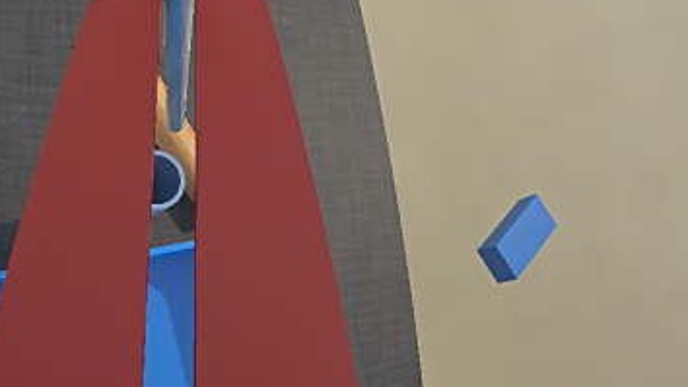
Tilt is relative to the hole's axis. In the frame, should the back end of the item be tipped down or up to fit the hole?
up
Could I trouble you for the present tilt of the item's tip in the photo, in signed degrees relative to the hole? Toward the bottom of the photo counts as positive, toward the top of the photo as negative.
-4°
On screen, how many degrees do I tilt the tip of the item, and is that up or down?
4°, down
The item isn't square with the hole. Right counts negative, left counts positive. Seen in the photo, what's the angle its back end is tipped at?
17°
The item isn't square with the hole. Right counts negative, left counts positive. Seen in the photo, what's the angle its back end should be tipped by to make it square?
-17°
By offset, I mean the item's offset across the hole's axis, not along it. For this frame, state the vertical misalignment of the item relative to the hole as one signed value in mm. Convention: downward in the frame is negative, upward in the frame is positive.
+13.2 mm
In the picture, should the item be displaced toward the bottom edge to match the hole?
Yes
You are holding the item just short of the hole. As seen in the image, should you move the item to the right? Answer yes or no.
No
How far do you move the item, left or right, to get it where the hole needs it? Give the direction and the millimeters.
2.8 mm left
